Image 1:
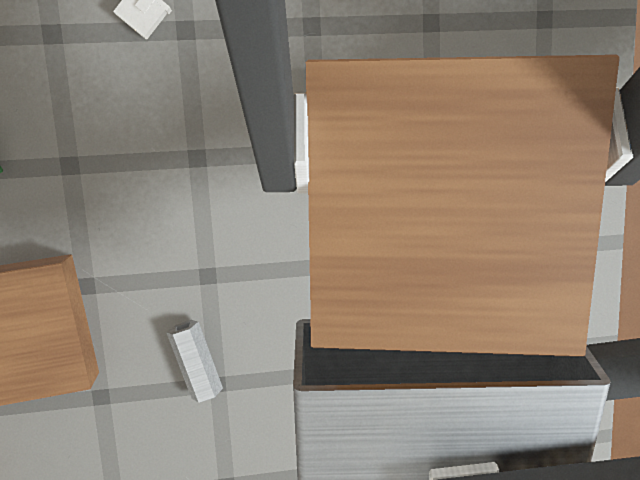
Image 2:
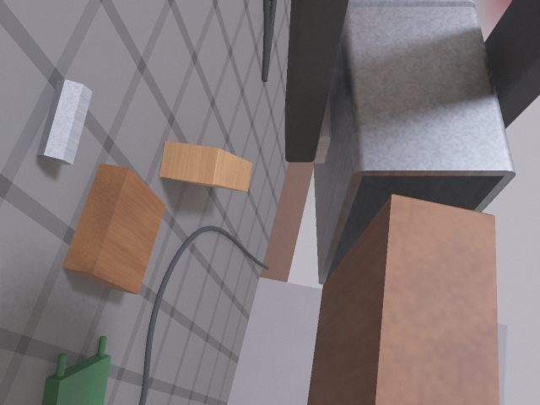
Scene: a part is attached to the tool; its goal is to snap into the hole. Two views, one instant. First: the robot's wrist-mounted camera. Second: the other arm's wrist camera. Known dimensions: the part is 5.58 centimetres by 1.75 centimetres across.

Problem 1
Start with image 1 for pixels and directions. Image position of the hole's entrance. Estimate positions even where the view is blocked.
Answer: [440, 349]

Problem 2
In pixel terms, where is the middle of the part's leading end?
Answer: [440, 334]

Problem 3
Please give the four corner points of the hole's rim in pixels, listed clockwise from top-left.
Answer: [303, 323], [559, 317], [601, 379], [301, 385]

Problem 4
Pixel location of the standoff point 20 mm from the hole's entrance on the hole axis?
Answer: [447, 269]

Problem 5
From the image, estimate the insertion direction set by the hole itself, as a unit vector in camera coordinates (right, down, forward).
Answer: [0.02, 0.90, 0.43]

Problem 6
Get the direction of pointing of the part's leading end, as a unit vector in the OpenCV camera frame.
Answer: [0.01, 0.96, 0.27]

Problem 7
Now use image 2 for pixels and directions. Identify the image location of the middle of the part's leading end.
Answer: [389, 256]

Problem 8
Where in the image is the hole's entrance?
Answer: [391, 243]

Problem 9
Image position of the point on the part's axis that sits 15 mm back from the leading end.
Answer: [383, 326]

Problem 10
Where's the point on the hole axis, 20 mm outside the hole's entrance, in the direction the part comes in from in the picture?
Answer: [402, 336]

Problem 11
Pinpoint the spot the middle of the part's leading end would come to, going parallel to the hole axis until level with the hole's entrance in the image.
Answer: [387, 243]

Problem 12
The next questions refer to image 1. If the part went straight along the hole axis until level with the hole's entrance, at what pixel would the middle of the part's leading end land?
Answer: [439, 346]

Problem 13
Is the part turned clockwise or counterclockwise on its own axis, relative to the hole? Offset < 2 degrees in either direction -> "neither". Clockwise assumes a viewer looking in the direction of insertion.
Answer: Clockwise

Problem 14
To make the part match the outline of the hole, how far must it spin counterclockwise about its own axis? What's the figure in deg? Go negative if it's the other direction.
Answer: 6

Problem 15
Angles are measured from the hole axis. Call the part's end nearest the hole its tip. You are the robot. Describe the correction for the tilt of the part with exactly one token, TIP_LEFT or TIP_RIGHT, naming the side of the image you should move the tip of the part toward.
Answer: TIP_LEFT

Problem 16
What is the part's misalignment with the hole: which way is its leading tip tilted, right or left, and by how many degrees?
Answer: Right, 2 degrees

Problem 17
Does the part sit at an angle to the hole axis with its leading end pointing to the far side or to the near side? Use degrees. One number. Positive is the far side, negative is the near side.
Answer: -10

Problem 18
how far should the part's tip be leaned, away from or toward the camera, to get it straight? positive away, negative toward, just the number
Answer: +10°

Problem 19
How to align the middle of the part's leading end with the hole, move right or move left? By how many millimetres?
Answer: 0 mm

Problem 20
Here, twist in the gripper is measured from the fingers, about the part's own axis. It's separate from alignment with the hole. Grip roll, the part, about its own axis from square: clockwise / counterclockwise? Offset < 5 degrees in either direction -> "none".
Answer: Clockwise

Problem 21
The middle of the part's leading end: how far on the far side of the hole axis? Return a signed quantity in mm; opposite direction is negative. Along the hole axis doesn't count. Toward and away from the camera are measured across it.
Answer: 1

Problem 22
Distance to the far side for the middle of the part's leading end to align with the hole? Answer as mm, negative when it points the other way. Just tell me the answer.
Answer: -1
